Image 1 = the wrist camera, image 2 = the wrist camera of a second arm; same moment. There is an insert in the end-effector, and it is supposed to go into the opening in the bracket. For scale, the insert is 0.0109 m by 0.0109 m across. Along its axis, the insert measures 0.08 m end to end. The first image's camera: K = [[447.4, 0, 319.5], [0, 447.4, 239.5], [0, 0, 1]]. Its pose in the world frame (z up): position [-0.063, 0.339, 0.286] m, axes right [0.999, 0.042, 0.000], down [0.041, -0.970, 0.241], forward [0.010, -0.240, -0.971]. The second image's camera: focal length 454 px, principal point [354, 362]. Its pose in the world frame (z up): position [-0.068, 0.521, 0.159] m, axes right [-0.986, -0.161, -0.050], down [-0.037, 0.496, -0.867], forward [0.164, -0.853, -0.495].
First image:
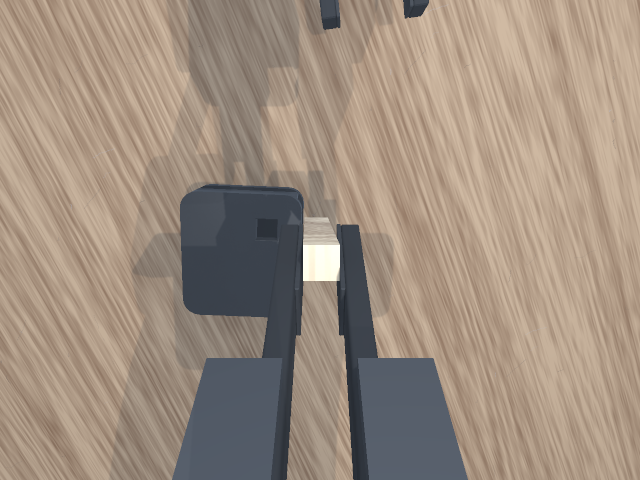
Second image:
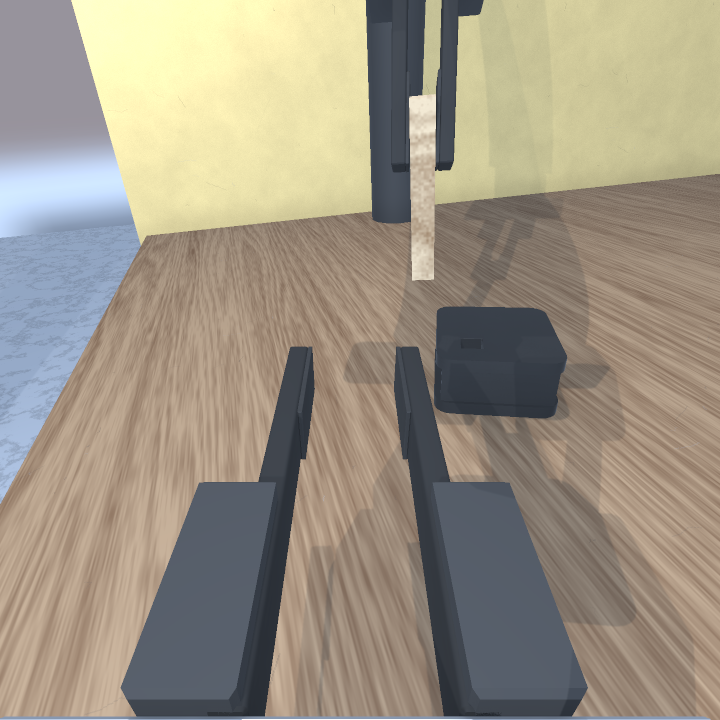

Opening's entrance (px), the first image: [266, 229]
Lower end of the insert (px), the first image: [316, 228]
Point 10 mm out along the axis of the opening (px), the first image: [264, 233]
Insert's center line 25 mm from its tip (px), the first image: [317, 236]
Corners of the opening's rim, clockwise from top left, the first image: [255, 218], [277, 219], [276, 240], [255, 239]
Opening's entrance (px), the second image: [471, 343]
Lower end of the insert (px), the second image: [422, 275]
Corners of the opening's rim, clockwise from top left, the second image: [460, 338], [481, 338], [483, 348], [461, 347]
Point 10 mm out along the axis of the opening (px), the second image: [473, 327]
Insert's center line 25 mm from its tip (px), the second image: [422, 227]
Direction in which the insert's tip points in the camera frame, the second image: [0.09, 0.82, 0.57]
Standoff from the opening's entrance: 44.4 mm
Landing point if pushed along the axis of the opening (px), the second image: [420, 351]
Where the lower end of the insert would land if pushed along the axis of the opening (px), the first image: [316, 211]

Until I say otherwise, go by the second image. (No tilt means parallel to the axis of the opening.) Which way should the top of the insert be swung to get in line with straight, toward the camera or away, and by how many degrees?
Away from the camera, 5°

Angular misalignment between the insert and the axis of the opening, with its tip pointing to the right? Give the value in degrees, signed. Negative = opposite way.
1

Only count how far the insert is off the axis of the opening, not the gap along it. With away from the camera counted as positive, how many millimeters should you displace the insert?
12.8 mm

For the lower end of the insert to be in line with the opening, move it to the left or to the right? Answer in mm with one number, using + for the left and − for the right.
-28.1

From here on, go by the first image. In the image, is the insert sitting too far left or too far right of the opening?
Right
